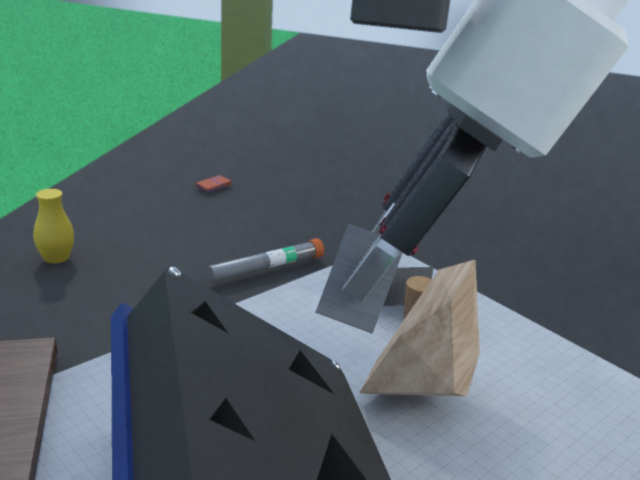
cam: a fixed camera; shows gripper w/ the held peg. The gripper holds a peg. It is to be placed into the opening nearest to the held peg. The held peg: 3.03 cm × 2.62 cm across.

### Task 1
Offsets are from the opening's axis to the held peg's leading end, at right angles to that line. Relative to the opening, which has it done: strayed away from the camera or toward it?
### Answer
away
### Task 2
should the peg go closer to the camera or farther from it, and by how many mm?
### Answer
closer to the camera, 14 mm
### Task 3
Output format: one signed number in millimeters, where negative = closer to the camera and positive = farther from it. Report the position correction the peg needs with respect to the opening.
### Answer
-14
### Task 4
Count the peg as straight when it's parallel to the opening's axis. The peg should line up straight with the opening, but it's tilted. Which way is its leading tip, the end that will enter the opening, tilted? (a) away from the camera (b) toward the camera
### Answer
b
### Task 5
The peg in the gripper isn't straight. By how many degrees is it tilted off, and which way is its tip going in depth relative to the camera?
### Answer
10.4°, tip toward the camera
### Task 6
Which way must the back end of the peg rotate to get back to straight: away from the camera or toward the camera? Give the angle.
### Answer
Toward the camera, 10.4°
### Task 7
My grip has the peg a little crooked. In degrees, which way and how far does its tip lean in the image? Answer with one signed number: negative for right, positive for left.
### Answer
-21.8°
